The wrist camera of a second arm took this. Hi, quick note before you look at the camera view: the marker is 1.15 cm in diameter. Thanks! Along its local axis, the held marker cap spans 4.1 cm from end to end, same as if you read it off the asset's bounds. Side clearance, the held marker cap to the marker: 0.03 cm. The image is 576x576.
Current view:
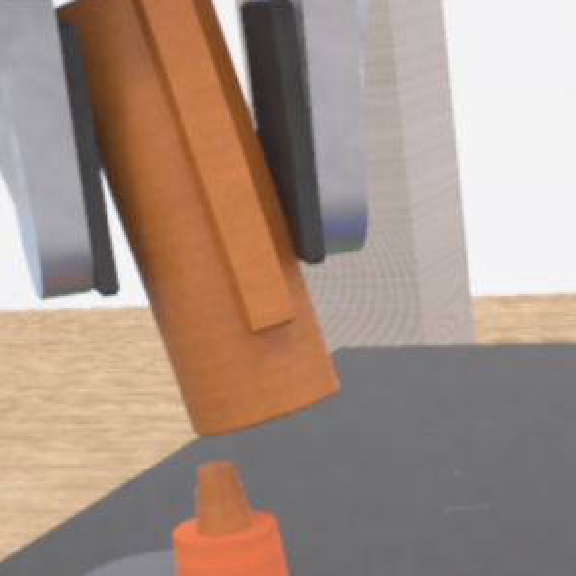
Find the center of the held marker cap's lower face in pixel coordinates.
(267, 411)
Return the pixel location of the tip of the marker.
(215, 465)
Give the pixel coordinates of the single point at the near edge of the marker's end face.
(215, 470)
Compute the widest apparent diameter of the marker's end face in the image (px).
36 px
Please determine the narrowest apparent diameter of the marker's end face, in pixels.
9 px
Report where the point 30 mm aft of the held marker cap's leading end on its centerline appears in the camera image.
(164, 108)
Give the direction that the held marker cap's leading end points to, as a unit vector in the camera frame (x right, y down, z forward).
[0.29, 0.92, 0.27]
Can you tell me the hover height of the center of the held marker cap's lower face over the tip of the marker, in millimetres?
4.3 mm
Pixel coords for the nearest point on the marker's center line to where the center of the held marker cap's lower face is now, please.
(208, 422)
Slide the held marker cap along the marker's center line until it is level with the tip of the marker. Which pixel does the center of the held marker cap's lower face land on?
(273, 453)
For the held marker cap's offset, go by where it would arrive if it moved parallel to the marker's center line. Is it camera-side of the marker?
No.
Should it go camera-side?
Yes.
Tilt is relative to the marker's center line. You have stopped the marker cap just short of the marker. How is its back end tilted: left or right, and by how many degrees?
Left, 10.7°
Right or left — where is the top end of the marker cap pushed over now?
It is pushed over to the left.
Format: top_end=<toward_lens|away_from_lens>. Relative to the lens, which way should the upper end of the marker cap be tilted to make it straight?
top_end=toward_lens
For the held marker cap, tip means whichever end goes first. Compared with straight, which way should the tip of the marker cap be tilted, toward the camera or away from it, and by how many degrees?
Away from the camera, 6.0°
